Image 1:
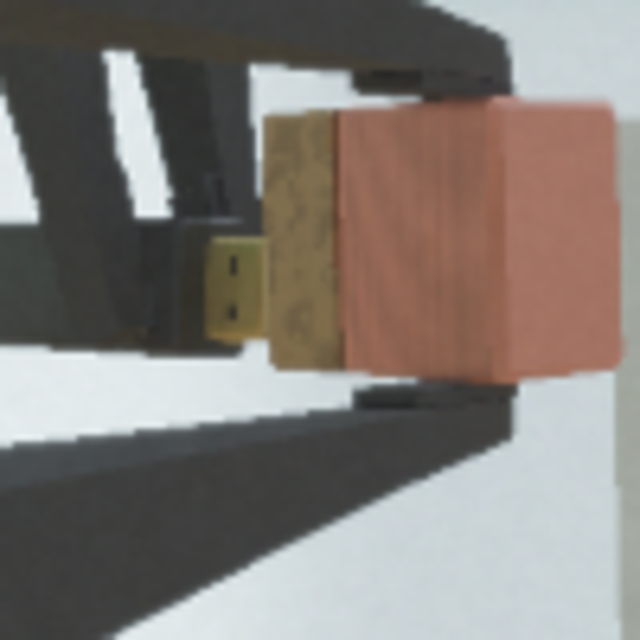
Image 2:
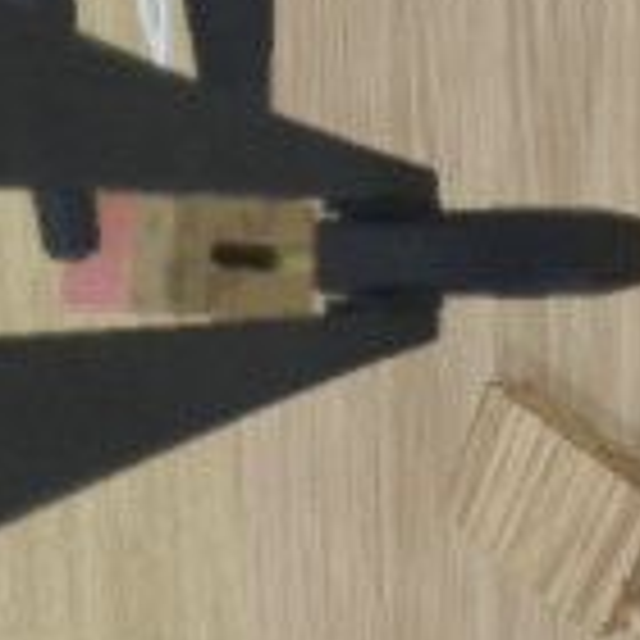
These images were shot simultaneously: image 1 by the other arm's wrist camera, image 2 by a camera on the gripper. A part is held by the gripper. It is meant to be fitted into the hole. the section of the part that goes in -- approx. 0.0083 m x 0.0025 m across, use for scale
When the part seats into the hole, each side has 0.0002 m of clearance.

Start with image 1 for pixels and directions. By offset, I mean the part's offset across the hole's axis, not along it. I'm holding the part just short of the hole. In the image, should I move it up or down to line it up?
up

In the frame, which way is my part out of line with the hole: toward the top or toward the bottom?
bottom
